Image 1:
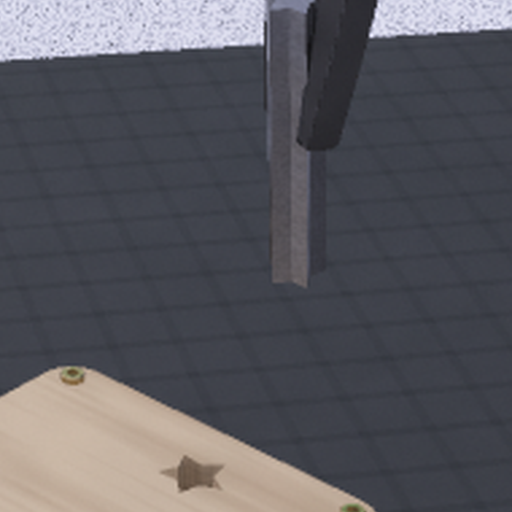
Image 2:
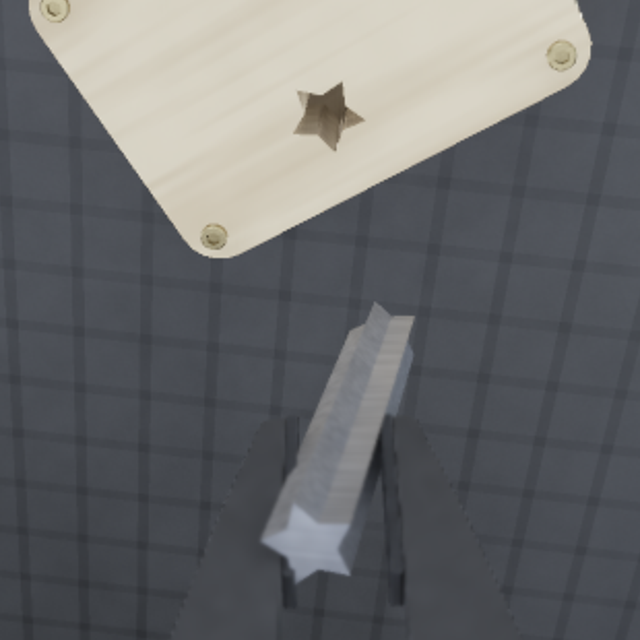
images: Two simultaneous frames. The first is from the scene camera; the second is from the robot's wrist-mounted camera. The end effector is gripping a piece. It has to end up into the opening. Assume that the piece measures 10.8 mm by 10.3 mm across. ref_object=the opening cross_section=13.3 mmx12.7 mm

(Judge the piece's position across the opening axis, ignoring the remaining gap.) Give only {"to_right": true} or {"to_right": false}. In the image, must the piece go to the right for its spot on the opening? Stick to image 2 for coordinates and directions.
{"to_right": false}
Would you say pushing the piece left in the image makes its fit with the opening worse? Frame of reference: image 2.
No
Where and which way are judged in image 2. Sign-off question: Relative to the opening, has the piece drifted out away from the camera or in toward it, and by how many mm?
Out away from the camera, 21.6 mm
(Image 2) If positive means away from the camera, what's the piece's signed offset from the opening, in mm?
+21.6 mm
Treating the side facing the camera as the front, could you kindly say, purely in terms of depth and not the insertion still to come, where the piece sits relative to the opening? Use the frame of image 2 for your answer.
Behind it
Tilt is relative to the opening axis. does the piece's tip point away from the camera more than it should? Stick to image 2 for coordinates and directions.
yes
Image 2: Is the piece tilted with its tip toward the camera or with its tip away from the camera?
It's tilted 6.5° with its tip away from the camera.
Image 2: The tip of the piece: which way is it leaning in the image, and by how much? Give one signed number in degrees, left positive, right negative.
-7.1°
